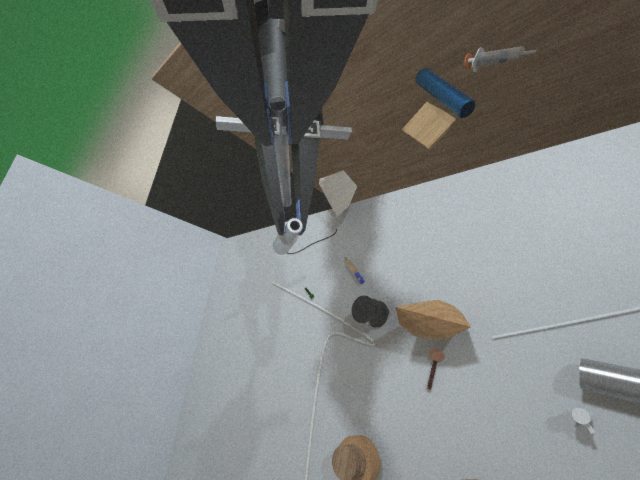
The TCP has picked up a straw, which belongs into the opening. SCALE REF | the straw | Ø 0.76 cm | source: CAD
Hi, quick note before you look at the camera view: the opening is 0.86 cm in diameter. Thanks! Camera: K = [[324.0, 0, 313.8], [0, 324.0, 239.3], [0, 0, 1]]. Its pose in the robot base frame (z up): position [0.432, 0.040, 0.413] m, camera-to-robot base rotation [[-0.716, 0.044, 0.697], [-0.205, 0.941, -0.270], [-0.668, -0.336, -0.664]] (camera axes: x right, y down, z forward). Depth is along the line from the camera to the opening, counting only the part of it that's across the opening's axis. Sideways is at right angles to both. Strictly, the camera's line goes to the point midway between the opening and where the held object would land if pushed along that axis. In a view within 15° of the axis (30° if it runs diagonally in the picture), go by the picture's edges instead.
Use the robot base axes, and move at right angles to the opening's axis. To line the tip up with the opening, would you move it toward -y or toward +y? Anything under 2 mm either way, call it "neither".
+y
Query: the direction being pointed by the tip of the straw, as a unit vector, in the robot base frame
[0.73, -0.05, -0.68]
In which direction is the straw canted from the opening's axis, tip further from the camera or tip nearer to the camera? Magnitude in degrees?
further, 5 degrees
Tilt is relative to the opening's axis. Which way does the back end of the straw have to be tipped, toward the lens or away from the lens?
Away from the lens
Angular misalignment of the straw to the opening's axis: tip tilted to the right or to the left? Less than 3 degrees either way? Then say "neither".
right
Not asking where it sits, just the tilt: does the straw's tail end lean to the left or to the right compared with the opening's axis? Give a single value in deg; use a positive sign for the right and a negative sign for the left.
-9
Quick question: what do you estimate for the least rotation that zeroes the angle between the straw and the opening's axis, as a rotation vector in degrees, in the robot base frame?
[2, -10, 3]
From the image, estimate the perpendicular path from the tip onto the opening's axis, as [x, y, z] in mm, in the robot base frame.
[-6.4, 15.3, -9.7]
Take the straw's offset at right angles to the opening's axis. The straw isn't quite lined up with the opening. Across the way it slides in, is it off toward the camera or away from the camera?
away
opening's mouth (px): (294, 225)
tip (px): (286, 202)
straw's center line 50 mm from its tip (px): (284, 178)
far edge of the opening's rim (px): (297, 221)
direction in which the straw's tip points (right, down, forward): [-0.05, 0.21, 0.98]
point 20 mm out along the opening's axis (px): (299, 218)
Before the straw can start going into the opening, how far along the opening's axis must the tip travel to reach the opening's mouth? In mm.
Unclear at this size: probably 0 to 13 mm. A closer look would help.
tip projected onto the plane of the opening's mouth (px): (285, 205)
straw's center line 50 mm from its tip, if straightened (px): (297, 178)
